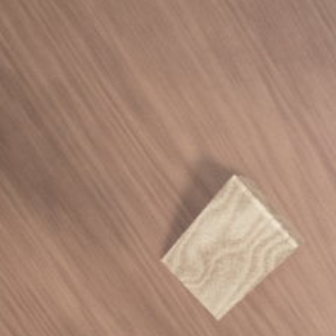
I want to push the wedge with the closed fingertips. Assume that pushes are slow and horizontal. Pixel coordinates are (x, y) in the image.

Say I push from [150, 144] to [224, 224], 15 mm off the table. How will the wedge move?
It slides along with almost no turn.
